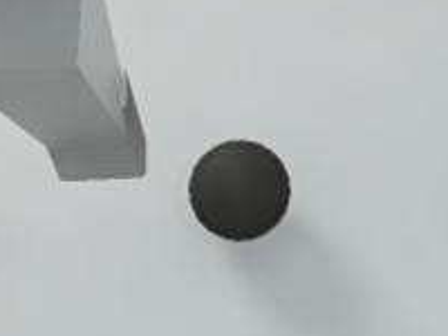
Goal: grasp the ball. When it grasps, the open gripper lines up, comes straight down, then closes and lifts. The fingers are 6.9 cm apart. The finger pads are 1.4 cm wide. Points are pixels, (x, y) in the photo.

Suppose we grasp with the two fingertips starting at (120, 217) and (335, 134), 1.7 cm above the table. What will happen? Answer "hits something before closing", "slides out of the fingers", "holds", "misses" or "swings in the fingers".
holds
